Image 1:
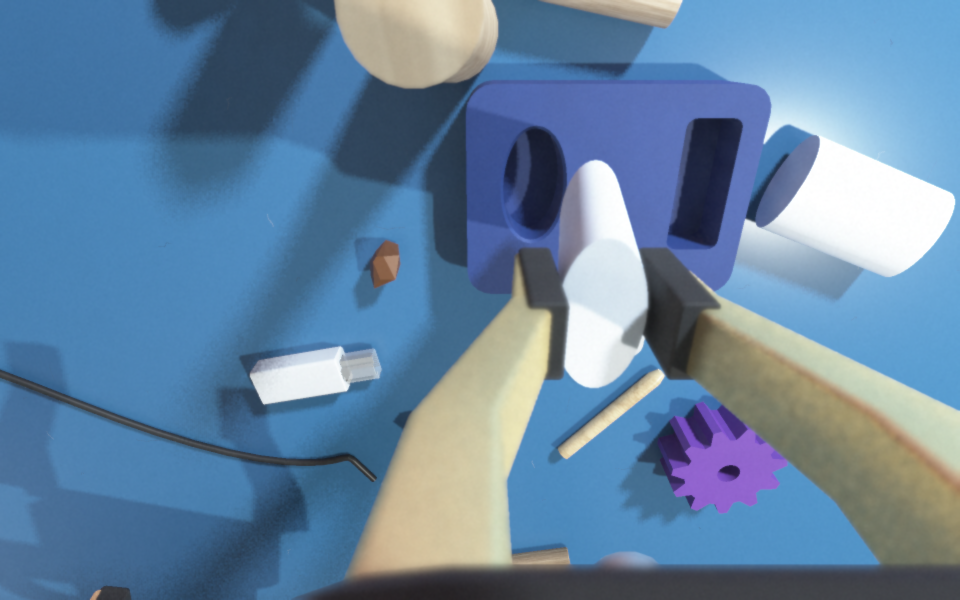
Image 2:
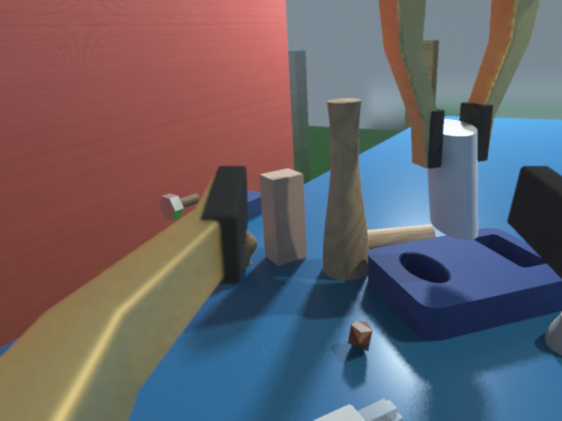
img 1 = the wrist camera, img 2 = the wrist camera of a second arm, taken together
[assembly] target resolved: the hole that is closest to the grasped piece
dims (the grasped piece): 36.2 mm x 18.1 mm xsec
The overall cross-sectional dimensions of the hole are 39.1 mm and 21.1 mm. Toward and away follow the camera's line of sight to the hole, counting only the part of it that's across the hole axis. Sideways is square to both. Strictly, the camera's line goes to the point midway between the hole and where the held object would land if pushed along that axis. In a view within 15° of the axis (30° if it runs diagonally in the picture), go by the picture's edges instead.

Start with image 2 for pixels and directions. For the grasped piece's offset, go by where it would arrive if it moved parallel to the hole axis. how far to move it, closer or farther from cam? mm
closer, 5.6 mm

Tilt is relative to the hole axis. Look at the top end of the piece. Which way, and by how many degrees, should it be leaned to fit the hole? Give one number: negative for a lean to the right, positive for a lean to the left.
-5°

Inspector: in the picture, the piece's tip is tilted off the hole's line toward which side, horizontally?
Right

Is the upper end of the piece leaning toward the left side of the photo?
Yes

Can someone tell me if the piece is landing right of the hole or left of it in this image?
It's landing right of it.

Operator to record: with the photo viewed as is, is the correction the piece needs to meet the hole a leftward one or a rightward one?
Leftward

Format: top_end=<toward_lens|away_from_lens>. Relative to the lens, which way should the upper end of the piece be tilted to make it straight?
top_end=away_from_lens

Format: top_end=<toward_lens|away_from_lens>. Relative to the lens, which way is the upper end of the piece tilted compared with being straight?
top_end=toward_lens

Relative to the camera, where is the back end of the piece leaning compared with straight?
Toward the camera
